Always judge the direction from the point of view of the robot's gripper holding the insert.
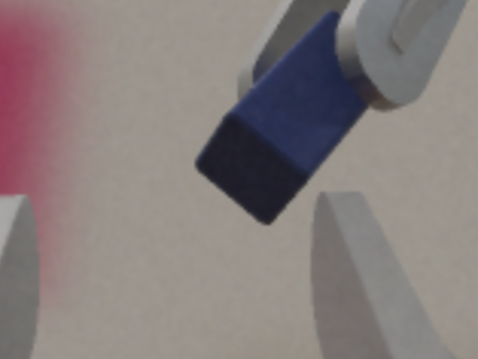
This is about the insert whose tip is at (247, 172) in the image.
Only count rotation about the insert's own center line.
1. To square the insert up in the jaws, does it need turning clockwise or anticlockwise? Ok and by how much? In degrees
24° anticlockwise
